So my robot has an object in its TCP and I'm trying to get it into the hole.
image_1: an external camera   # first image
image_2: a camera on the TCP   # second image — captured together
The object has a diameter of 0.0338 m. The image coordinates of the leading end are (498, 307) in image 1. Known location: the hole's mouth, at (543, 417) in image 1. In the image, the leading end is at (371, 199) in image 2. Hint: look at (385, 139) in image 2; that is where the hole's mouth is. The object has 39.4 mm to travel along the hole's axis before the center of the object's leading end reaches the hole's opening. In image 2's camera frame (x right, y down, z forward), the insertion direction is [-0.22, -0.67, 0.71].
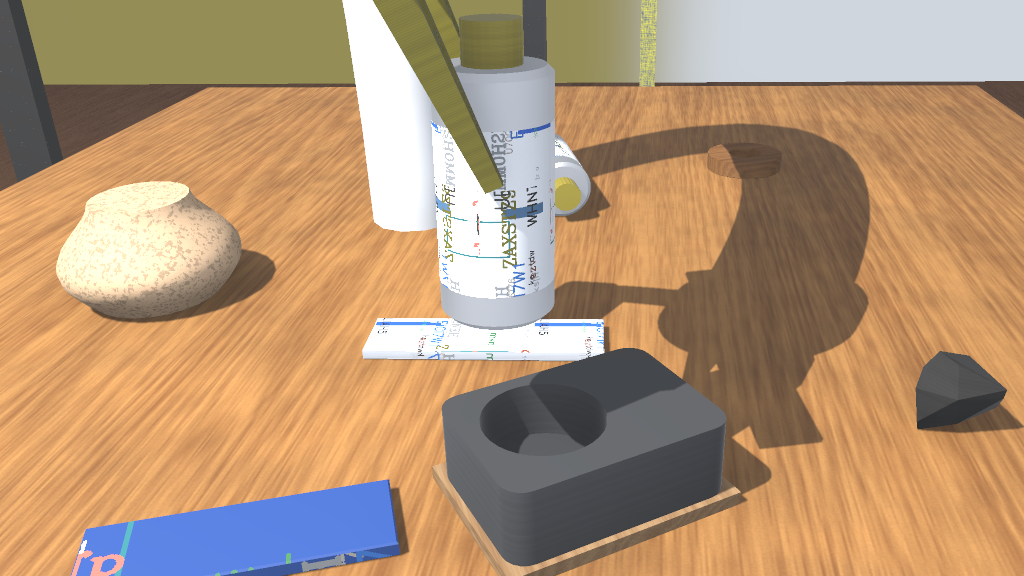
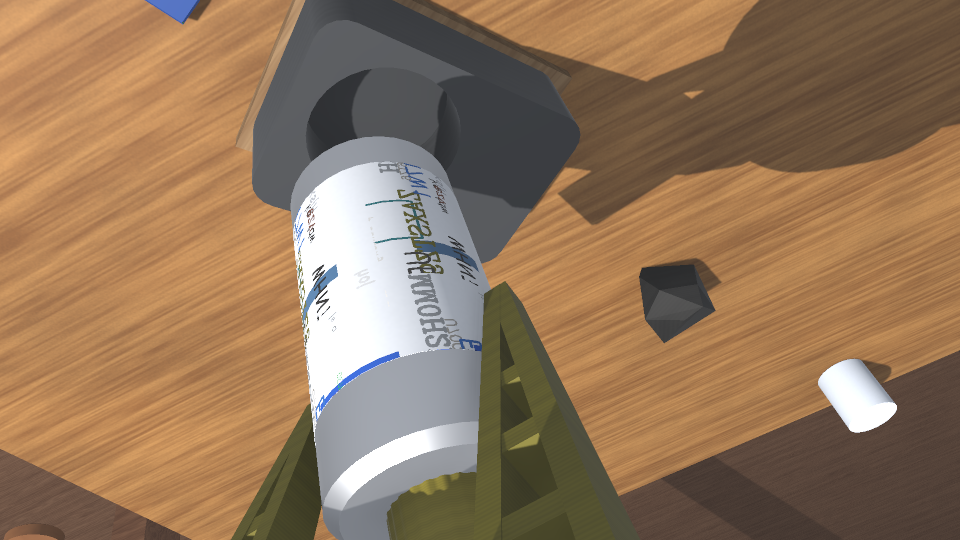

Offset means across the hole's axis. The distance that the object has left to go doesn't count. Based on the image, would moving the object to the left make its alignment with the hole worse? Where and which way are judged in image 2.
Yes
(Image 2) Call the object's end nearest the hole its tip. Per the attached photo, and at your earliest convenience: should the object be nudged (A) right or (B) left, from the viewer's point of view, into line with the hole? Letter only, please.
A
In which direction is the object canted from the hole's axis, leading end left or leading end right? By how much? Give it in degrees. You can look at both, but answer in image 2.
left, 2.1 degrees
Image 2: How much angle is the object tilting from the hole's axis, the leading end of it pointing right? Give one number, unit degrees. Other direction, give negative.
-2.1
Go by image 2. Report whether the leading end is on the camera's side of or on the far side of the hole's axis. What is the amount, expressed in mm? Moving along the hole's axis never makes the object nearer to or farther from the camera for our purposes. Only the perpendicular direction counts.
camera's side, 11 mm
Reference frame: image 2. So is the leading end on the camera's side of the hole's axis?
yes
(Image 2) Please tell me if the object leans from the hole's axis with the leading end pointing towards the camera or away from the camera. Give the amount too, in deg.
towards, 0.2 degrees
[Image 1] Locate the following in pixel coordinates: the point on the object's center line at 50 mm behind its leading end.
(494, 144)
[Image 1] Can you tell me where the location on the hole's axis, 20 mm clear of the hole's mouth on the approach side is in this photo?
(541, 363)
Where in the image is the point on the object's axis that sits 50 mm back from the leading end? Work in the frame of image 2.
(416, 383)
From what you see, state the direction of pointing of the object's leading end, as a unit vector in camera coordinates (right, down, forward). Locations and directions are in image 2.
[-0.25, -0.67, 0.70]
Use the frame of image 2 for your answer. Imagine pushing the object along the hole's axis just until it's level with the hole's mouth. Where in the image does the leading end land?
(355, 105)
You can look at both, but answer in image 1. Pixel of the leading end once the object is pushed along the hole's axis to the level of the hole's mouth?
(503, 418)
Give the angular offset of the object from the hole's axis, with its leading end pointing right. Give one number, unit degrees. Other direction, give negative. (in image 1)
-1.3
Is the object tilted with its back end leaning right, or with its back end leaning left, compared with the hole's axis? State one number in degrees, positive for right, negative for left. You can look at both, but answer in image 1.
1.3
